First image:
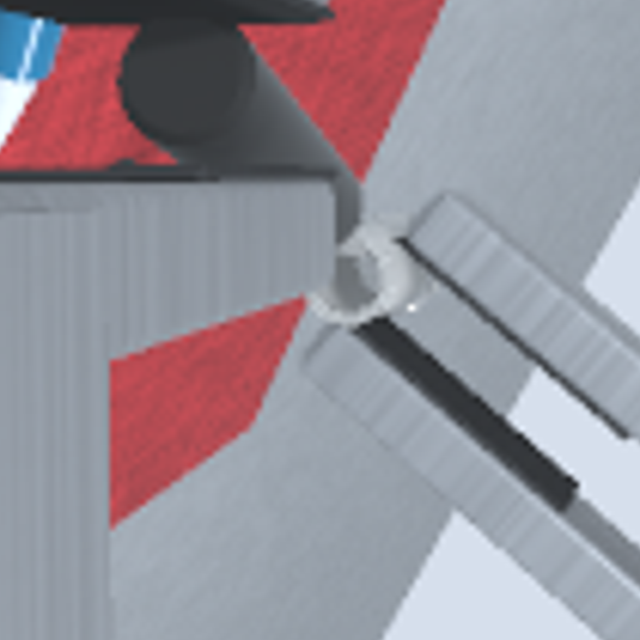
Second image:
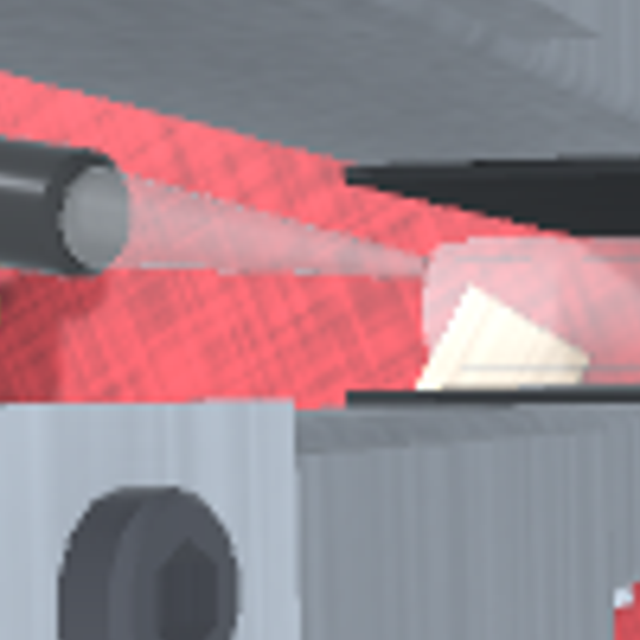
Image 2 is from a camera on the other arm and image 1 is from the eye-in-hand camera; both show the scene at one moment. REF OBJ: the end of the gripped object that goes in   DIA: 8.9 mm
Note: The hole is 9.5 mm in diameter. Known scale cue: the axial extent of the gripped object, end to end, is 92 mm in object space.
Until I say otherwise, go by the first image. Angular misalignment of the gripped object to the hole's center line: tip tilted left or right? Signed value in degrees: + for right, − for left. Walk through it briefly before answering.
Tip at (359,251)
50 mm back along its center line: (284,176)
If it were straight, that would be at (271,274)
The difference has a component of 10.9 px right
At about 9.33 px/mm, that's 10.9 / 9.33 = 1.2 mm
Its tail end leans asin(1.2 / 50) = 1° that way, so its tip points left
Answer: -1

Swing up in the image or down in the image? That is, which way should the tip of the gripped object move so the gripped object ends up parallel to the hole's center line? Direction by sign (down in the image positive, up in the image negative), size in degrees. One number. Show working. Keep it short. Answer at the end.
Tip at (359,251)
50 mm back along its center line: (284,176)
If it were straight, that would be at (271,274)
The difference has a component of 97.2 px up in the image
At about 9.57 px/mm, that's 97.2 / 9.57 = 10.2 mm
Its tail end leans asin(10.2 / 50) = 12° that way, so its tip points down in the image
Answer: -12

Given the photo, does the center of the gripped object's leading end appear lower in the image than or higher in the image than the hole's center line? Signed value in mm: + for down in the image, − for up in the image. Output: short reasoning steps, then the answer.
Tip at (359,251), hole at (346,278)
Gap along the axis ≈ 2.3 mm
Pushed straight in, it lands at (362,250)
Its miss has a component of 27.5 px up in the image
Scale that way ≈ 7.45 px/mm
Offset = 27.5 / 7.45 = 3.7 mm
Answer: -3.7

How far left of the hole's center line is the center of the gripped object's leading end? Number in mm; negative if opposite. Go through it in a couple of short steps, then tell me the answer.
Tip at (359,251), hole at (346,278)
Gap along the axis ≈ 2.3 mm
Pushed straight in, it lands at (362,250)
Its miss has a component of 15.1 px right
Scale that way ≈ 7.33 px/mm
Offset = 15.1 / 7.33 = 2.1 mm
Answer: -2.1
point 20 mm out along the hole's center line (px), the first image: (316,288)
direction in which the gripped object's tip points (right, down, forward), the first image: [0.15, 0.19, 0.97]
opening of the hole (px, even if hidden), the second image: (452,316)
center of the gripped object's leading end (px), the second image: (429,268)
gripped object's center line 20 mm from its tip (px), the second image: (225,236)
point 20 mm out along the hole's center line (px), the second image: (230,321)
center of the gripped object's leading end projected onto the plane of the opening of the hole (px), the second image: (454,268)
